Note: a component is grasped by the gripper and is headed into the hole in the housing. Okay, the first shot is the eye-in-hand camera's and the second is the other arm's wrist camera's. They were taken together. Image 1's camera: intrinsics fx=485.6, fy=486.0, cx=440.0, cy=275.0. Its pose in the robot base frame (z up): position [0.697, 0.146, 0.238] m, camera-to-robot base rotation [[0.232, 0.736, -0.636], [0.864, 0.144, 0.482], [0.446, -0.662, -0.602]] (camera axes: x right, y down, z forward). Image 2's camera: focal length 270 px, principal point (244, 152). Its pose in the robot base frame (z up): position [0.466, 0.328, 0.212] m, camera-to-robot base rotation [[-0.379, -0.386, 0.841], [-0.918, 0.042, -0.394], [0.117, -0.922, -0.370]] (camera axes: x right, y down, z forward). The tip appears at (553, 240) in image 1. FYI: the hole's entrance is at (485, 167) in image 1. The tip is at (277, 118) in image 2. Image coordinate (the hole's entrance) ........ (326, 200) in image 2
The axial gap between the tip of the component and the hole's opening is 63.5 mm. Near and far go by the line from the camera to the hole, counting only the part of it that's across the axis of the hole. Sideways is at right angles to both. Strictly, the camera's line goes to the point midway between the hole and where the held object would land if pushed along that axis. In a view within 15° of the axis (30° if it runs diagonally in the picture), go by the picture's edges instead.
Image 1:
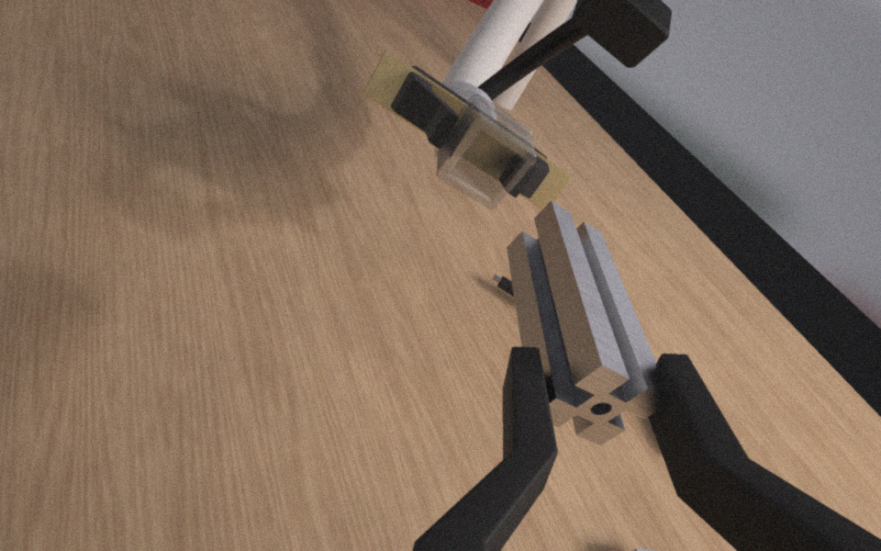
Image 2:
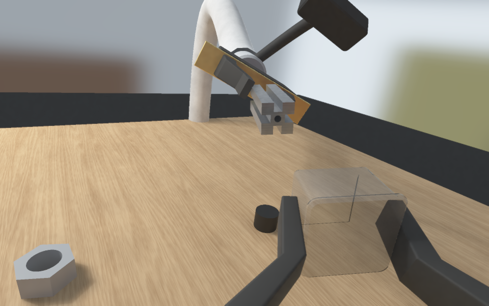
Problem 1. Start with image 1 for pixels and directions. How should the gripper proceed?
Move the component 18 mm left and 4 mm to the far side. Then guide it straight in.
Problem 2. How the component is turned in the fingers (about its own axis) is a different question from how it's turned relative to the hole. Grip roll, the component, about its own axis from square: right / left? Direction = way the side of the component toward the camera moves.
Right
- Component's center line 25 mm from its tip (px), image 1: (569, 296)
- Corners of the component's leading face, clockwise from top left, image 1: (551, 200), (601, 233), (555, 275), (506, 247)
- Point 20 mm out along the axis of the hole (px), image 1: (489, 192)
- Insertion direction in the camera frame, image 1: [0.01, -0.64, 0.77]
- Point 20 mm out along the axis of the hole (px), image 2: (311, 176)
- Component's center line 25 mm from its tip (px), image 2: (270, 108)
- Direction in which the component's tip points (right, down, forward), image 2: [0.09, 0.41, -0.91]
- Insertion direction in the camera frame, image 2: [0.09, 0.41, -0.91]
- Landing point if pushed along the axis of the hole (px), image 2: (310, 166)
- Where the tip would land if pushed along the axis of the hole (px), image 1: (527, 147)
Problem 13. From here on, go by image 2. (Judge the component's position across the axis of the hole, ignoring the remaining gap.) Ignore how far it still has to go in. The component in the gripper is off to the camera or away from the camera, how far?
To the camera, 18 mm.
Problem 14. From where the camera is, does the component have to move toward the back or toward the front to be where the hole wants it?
back
